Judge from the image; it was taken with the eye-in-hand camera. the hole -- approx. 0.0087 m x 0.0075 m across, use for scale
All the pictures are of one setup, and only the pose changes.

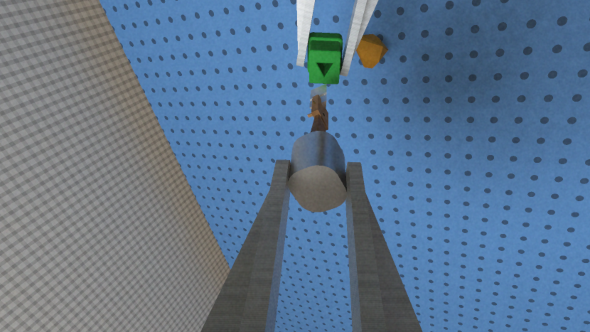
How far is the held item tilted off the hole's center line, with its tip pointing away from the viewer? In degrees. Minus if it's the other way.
0
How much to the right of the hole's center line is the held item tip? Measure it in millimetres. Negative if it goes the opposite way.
-1.6
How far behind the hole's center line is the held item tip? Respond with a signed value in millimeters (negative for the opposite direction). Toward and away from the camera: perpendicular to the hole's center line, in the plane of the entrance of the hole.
1.0
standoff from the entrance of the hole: 24.3 mm

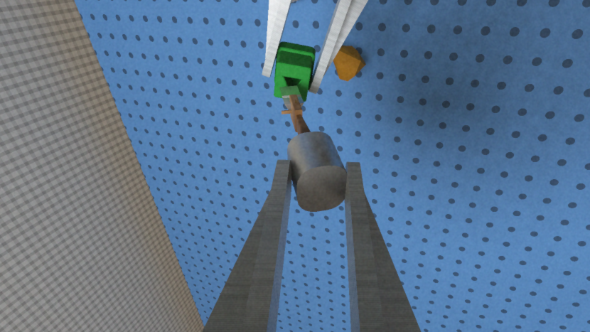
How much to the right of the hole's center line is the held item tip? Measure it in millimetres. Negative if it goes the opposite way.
-1.0
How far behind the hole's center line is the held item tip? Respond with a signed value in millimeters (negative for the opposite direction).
1.3
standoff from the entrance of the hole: 5.8 mm

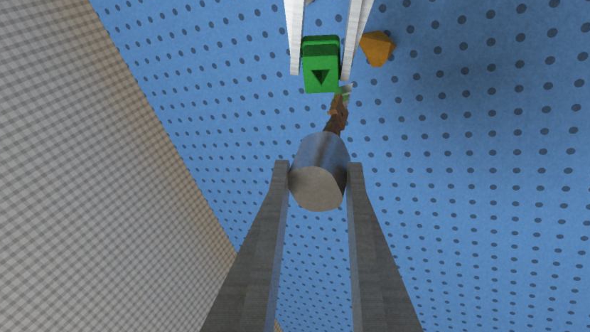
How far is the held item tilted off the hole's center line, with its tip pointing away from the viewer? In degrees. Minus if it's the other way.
-1
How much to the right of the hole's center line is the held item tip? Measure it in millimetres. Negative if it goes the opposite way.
11.7
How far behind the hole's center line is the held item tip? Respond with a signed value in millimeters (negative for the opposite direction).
6.4
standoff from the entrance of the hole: 2.0 mm

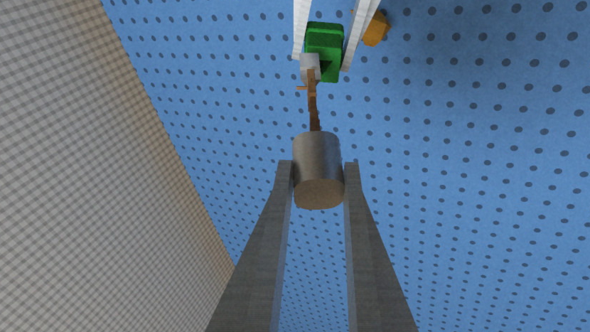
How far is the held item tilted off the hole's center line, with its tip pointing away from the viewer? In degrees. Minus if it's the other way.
-10
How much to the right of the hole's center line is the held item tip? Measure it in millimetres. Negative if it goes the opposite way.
-6.6
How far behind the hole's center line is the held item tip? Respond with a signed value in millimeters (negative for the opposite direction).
-7.7
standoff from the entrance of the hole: 8.1 mm

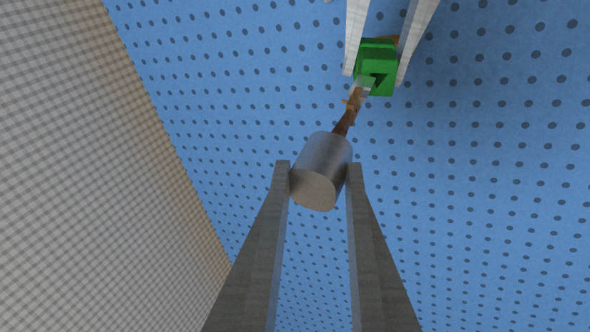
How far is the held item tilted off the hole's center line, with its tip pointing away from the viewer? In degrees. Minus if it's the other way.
0
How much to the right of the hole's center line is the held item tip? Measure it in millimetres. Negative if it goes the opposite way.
-5.1
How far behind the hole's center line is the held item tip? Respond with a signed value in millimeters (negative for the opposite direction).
-2.3
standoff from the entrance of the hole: 2.8 mm

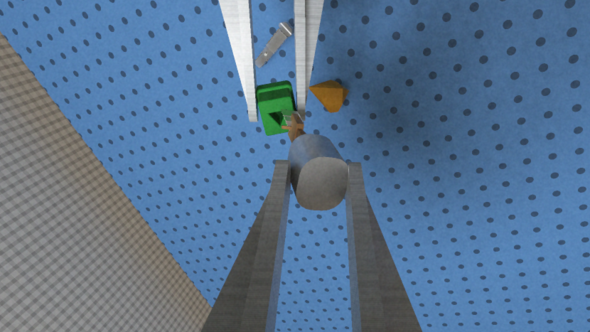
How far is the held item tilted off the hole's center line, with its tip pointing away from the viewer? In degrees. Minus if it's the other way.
1
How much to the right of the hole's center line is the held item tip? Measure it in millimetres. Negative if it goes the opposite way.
4.9
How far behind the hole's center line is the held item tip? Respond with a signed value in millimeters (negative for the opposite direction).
-1.0
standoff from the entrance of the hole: 0.7 mm

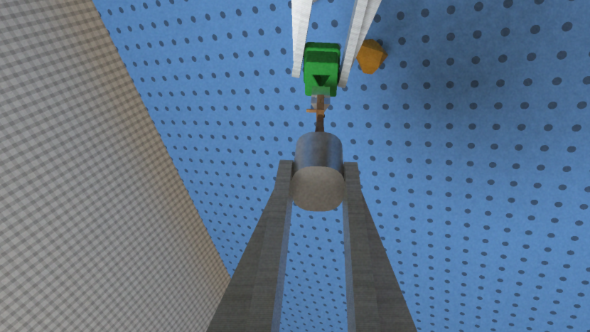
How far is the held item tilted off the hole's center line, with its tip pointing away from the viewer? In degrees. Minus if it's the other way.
0
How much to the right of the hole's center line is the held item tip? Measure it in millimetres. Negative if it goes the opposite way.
0.0
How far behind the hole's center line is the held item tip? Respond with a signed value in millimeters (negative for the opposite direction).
0.0
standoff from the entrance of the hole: 11.6 mm

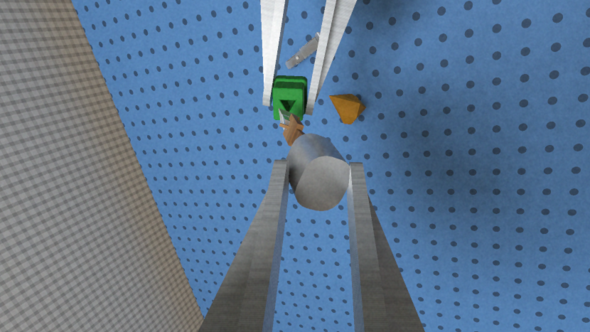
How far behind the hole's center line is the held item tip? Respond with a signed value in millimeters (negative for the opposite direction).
-1.5
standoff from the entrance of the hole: 21.6 mm
